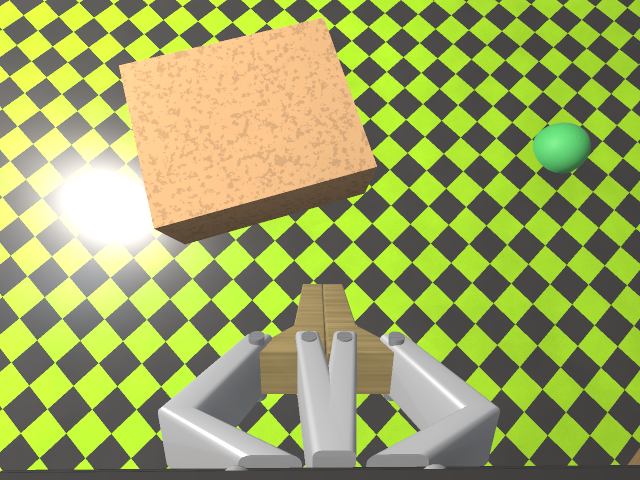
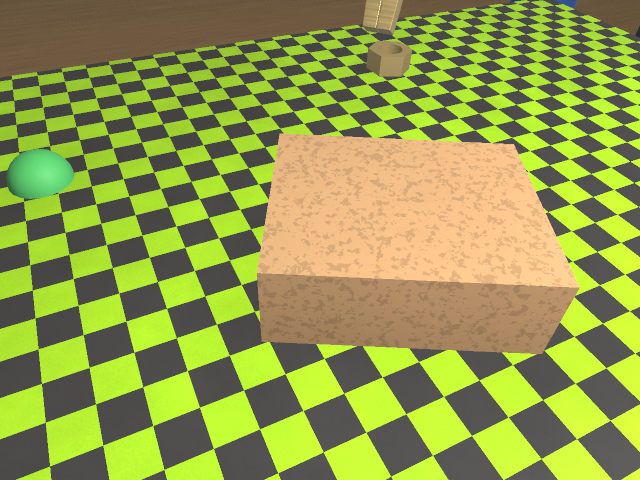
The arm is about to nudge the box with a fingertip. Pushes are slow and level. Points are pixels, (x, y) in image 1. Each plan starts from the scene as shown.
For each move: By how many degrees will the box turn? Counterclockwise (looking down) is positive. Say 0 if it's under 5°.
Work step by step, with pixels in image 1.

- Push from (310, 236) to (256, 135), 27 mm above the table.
Center of mass: (251, 134)
Looking along the push, its line passes 2 mm right of the center of mass.
That leaves almost no lever to turn it.
Answer: 0

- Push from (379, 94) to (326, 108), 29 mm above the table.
Center of mass: (251, 134)
Looking along the push, its line passes 1 mm right of the center of mass.
That leaves almost no lever to turn it.
Answer: 0

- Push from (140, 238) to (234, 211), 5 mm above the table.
Center of mass: (251, 134)
Looking along the push, its line passes 40 mm right of the center of mass.
Pushing on the right turns it counterclockwise.
Answer: 18
